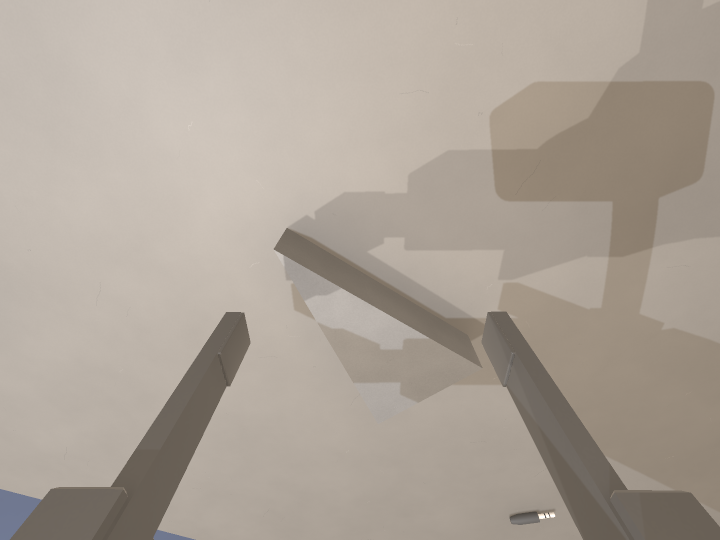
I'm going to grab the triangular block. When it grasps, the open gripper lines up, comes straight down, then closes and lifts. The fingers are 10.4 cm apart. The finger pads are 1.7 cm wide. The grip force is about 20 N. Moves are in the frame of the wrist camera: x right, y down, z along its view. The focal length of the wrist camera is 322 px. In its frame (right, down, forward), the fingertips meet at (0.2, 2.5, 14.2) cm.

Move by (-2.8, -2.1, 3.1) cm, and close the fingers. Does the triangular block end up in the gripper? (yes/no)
yes

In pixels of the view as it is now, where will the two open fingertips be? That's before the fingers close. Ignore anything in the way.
(216, 279) and (409, 278)

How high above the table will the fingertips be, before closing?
0.5 cm
